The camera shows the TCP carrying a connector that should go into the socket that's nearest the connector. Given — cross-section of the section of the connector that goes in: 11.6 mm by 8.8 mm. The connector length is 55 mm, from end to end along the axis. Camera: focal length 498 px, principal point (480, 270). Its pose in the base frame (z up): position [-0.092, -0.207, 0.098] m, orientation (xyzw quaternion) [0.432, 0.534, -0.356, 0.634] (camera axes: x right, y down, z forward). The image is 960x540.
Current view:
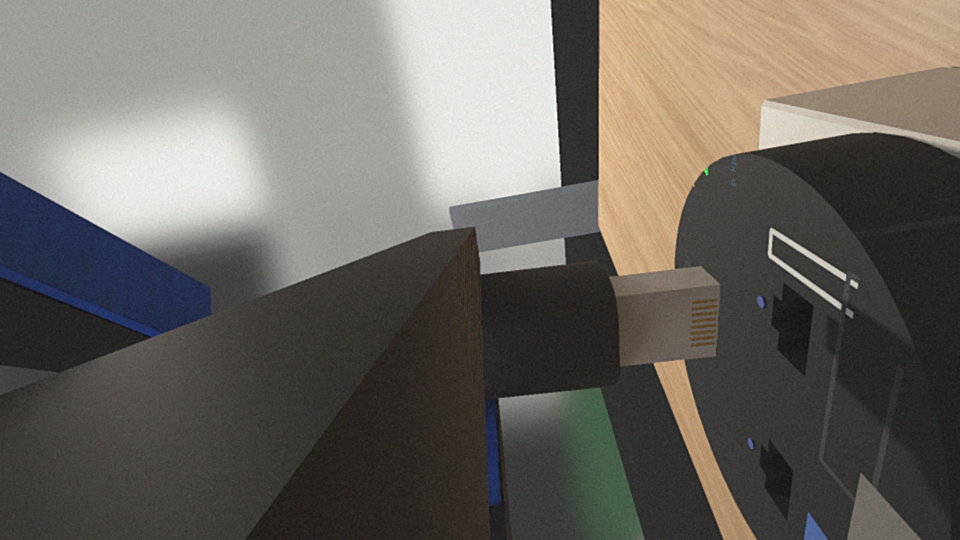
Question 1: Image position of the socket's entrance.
(794, 329)
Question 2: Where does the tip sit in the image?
(709, 310)
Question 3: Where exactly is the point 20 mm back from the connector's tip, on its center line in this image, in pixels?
(574, 325)
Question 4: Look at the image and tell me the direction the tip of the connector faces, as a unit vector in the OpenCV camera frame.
[0.99, -0.12, -0.05]
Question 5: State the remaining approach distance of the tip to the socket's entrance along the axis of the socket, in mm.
12.1 mm
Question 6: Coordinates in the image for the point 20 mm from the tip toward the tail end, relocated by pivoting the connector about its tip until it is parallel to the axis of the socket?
(575, 332)
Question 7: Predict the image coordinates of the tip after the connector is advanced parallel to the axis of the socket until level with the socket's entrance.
(793, 297)
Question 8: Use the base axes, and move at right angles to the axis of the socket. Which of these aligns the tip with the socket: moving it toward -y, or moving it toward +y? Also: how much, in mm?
+y, 0.7 mm
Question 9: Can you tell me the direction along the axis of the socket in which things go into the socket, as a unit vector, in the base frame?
[0.00, 0.00, -1.00]
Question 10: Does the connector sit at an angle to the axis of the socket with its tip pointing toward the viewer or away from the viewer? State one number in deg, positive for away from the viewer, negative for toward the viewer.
1
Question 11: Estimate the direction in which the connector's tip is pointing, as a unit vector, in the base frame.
[0.05, 0.01, -1.00]
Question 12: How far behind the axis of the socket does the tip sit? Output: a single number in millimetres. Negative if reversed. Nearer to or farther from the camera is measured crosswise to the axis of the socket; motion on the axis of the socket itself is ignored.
-2.1
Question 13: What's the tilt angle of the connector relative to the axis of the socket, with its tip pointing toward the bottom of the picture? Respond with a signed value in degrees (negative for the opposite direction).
3
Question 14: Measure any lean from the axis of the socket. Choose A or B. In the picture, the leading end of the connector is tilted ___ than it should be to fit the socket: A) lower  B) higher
A
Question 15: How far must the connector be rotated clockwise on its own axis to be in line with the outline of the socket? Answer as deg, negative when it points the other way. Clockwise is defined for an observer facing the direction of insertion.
2
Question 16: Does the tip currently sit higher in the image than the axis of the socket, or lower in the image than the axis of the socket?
higher
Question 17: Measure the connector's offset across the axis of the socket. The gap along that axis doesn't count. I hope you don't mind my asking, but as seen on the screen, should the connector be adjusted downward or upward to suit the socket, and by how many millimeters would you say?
Downward, 4.6 mm
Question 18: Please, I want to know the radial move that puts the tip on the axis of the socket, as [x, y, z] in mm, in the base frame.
[5.0, 0.7, 0.0]
